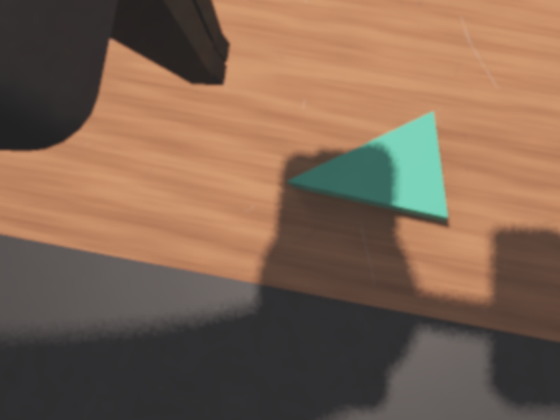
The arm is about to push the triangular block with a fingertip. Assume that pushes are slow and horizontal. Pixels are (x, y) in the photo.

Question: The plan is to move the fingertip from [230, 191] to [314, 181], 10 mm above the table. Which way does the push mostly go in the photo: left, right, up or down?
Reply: right

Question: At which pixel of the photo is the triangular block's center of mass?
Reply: [390, 172]

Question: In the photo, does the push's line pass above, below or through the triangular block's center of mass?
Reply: Through it

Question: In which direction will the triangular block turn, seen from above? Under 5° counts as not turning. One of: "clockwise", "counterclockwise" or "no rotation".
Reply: no rotation
